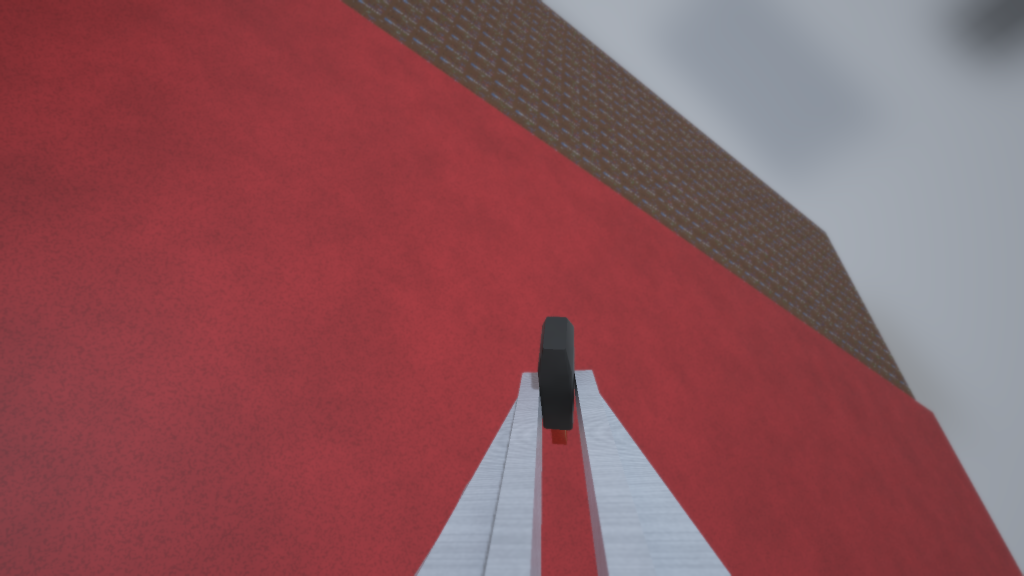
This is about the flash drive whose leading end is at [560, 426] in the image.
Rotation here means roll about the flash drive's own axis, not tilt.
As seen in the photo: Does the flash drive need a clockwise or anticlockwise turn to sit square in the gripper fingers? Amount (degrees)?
Anticlockwise, 6°
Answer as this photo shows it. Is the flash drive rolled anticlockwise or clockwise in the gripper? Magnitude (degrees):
Clockwise, 6°
